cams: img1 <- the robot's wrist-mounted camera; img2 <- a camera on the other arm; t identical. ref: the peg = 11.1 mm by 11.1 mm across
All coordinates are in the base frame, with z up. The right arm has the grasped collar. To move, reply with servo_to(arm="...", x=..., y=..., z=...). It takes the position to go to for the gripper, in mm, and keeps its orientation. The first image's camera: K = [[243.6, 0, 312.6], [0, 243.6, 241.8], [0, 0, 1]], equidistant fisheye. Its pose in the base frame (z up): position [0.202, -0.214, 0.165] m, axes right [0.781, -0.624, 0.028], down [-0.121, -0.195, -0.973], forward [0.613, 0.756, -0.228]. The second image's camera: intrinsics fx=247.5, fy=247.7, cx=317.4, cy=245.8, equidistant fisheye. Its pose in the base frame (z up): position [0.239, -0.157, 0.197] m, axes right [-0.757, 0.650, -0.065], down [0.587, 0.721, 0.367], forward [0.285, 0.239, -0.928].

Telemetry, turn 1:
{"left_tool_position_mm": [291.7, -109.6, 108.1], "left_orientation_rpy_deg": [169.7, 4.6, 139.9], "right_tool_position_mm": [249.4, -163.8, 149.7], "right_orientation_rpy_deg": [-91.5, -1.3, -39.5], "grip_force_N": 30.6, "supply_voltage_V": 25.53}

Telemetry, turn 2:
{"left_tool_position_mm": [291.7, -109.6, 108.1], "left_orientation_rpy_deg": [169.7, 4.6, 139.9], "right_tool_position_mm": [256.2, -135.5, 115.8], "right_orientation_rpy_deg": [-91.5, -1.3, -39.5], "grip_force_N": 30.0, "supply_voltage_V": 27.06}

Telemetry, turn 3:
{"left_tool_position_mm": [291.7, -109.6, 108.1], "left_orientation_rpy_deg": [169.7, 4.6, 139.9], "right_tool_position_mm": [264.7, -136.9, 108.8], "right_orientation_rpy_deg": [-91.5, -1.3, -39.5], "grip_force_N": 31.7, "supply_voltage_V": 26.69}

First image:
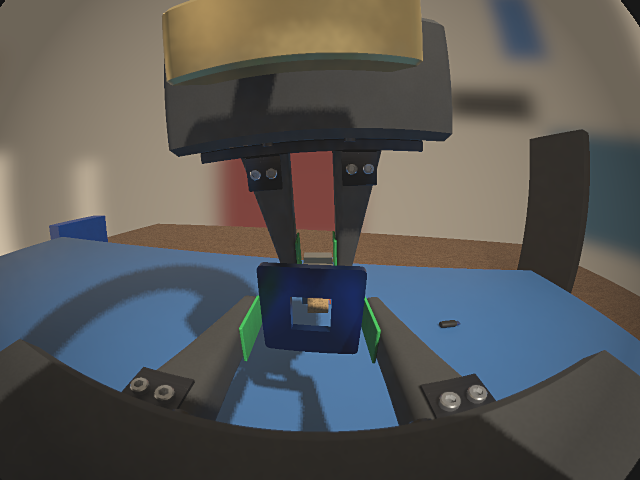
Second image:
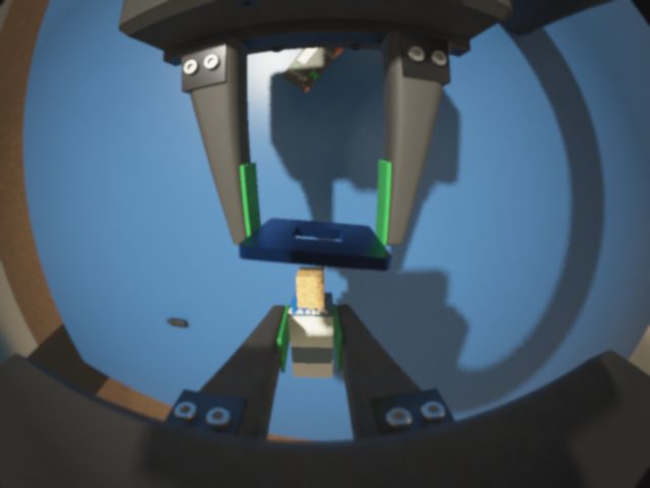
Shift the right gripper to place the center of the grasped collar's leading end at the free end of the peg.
servo_to(arm="right", x=276.3, y=-127.9, z=104.3)

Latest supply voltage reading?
26.69 V

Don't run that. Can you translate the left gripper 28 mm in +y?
servo_to(arm="left", x=291.7, y=-81.6, z=108.1)
